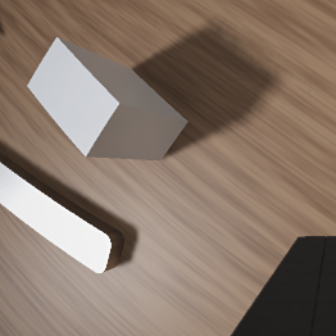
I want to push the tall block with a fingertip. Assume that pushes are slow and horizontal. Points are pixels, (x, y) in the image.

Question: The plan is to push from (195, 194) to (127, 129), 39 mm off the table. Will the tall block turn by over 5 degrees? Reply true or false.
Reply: false
